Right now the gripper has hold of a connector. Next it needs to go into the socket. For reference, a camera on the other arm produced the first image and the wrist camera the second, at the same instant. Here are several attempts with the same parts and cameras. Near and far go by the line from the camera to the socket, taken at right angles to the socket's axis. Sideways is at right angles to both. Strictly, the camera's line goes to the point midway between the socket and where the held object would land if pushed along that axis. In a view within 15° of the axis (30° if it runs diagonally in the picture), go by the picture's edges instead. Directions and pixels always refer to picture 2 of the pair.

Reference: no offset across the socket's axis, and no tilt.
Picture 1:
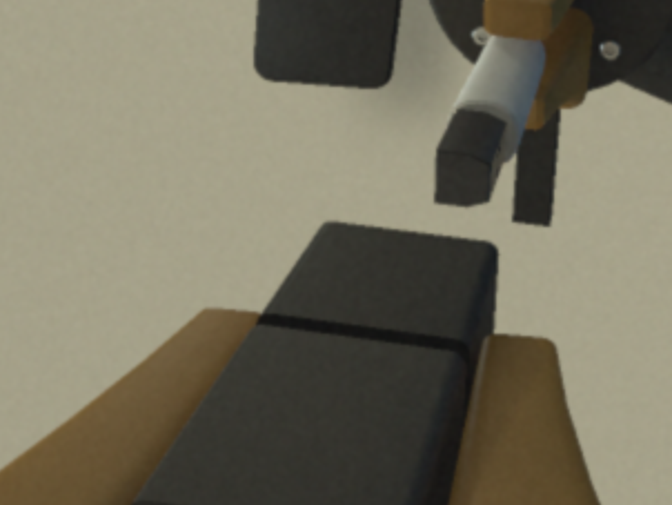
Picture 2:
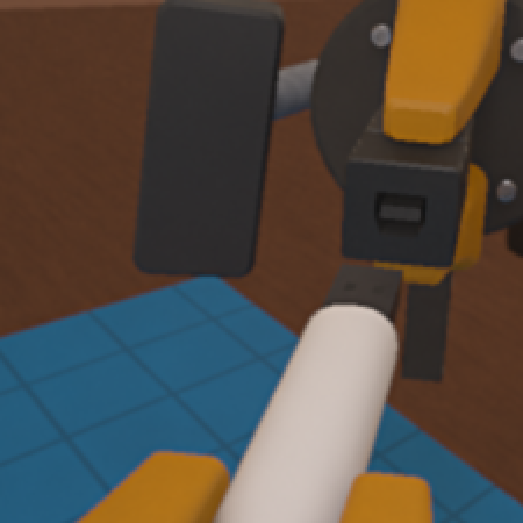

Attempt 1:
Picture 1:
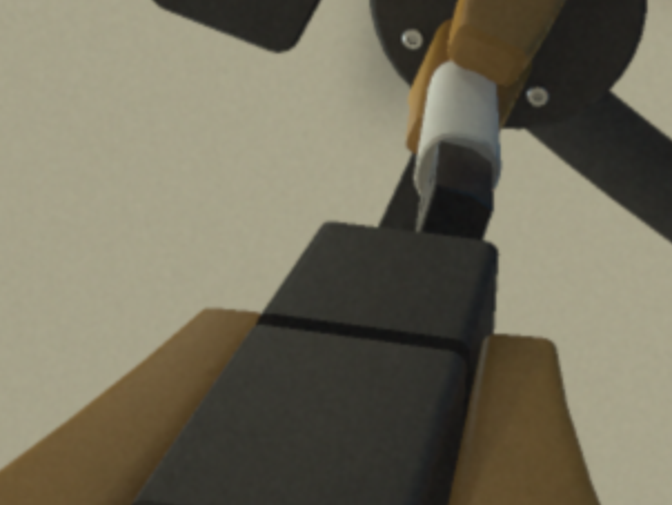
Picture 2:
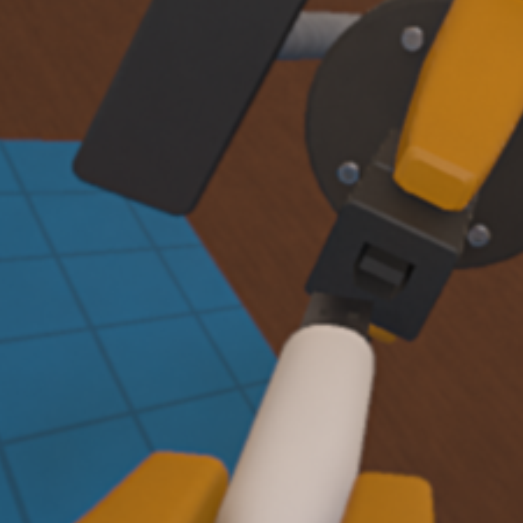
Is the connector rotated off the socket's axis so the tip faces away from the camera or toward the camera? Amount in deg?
12 degrees away
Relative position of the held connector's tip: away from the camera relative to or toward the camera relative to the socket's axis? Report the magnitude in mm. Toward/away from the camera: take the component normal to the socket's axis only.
2 mm away
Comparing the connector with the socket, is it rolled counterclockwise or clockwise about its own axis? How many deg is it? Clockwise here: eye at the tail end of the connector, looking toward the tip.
14 degrees counterclockwise
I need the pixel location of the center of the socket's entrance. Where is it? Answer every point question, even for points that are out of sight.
[380, 273]

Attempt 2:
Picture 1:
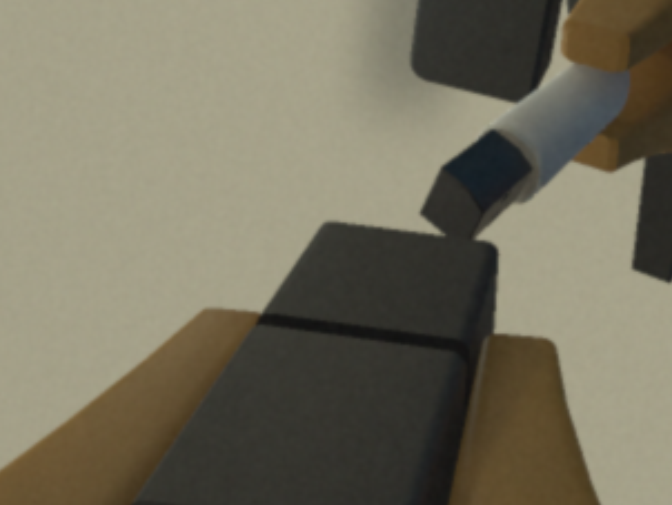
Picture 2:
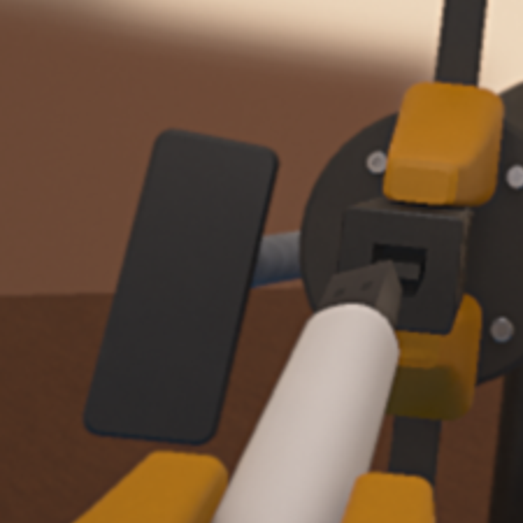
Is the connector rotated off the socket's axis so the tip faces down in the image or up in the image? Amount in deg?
21 degrees up
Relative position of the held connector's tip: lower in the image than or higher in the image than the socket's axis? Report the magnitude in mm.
0 mm
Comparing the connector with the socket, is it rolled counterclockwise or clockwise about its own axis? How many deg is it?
22 degrees counterclockwise
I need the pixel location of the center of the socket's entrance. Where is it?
[397, 270]

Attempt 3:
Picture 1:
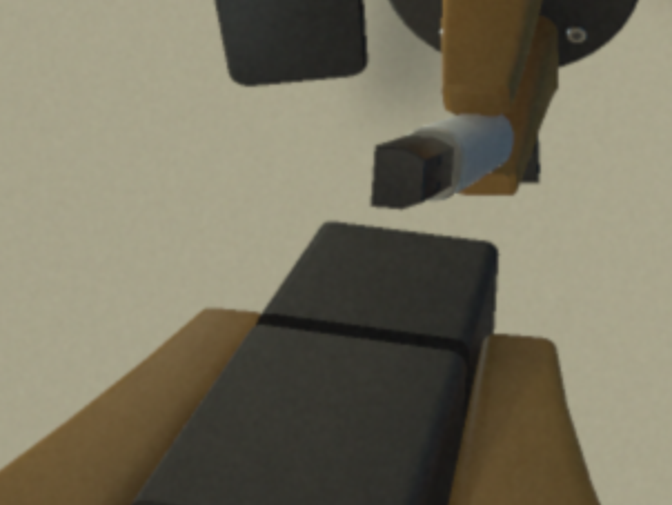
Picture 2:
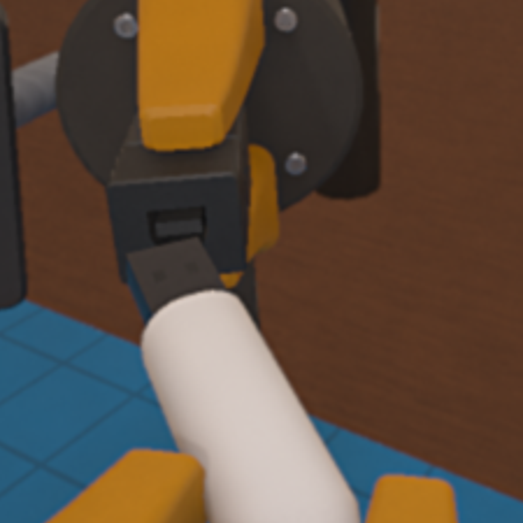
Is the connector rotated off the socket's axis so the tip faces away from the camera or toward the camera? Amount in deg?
0 degrees
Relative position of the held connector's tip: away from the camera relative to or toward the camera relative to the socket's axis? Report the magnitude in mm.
9 mm toward
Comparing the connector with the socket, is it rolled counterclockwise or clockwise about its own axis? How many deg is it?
4 degrees clockwise
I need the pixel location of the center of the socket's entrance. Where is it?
[178, 230]

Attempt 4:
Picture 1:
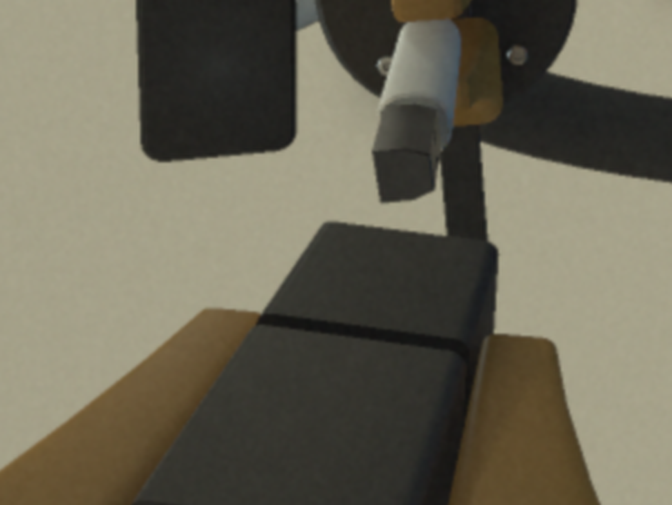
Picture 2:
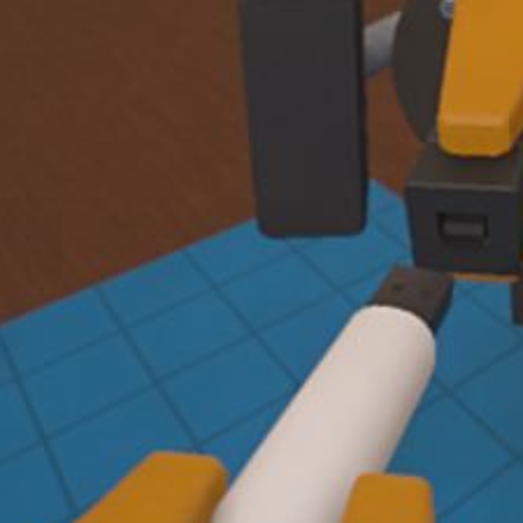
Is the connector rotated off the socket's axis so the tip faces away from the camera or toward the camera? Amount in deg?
9 degrees away
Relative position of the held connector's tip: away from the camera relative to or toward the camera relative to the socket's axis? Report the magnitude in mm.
7 mm toward
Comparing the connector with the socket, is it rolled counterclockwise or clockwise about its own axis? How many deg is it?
8 degrees clockwise
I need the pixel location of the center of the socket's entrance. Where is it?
[462, 232]
